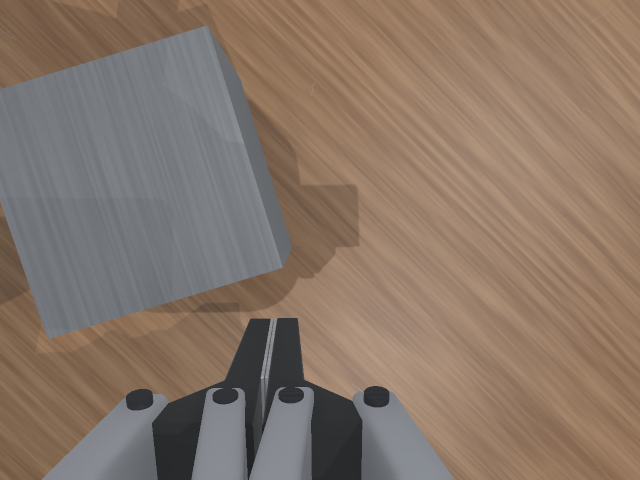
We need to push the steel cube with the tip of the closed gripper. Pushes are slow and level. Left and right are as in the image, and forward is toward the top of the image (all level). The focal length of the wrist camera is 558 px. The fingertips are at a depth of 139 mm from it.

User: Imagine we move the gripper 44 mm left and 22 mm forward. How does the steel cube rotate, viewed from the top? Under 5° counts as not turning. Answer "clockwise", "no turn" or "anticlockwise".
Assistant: clockwise

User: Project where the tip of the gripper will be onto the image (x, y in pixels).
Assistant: (95, 257)

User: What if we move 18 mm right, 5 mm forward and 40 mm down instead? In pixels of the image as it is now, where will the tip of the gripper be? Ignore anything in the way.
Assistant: (338, 297)

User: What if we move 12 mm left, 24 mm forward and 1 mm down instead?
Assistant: (226, 252)

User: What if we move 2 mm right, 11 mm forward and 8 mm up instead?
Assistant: (280, 309)

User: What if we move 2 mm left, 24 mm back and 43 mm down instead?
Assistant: (279, 383)

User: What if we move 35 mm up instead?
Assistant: (261, 396)

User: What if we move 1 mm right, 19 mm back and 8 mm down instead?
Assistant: (279, 409)

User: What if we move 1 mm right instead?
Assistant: (277, 346)
